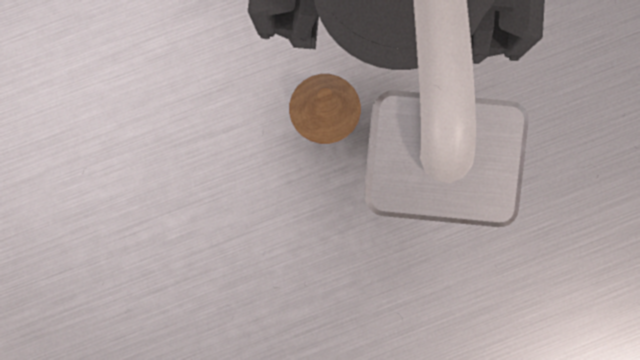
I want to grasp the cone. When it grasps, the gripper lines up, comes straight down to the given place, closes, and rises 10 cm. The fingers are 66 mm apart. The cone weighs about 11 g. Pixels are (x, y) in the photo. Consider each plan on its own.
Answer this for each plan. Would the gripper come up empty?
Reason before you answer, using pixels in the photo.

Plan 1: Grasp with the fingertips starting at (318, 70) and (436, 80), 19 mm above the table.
Way in: a finger hits the cone at (316, 86).
Answer: Yes

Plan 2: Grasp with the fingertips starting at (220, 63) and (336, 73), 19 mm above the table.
Way in: a finger hits the cone at (335, 88).
Answer: Yes
